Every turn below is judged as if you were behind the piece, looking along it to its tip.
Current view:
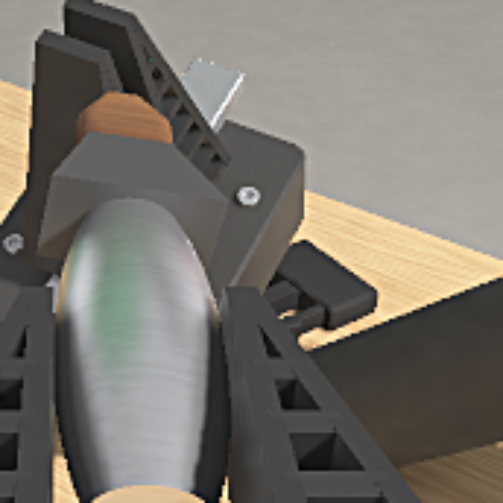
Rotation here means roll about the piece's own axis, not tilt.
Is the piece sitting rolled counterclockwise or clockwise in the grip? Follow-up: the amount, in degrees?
clockwise, 10°
